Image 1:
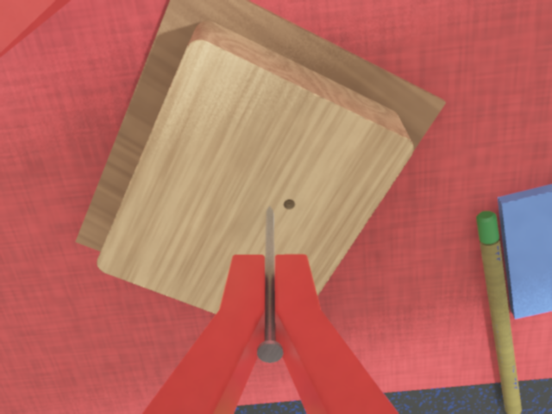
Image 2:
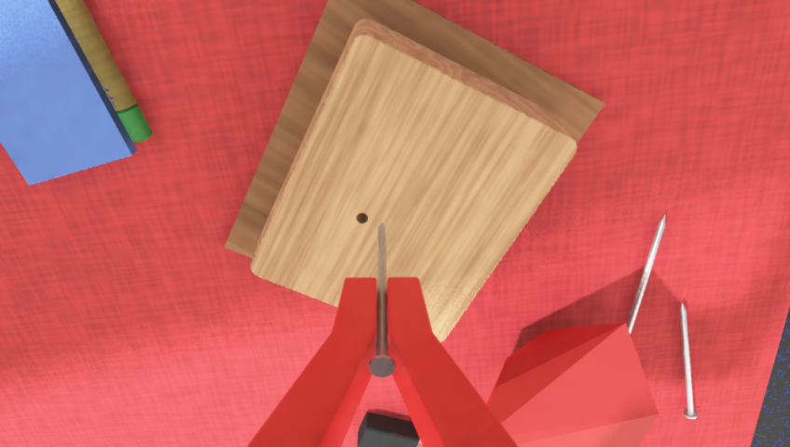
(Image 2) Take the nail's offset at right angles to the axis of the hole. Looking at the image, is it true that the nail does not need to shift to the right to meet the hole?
Yes
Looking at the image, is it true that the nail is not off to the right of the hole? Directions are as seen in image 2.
No
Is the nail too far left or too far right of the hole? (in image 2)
right
